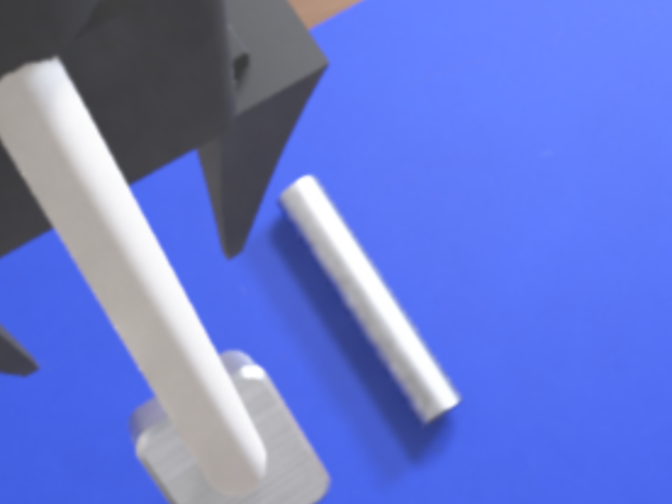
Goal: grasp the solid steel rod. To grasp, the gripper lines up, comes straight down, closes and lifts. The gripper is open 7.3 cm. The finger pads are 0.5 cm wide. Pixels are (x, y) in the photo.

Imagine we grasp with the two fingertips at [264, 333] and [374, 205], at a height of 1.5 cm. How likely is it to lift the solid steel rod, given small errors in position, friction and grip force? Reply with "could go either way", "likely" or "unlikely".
could go either way
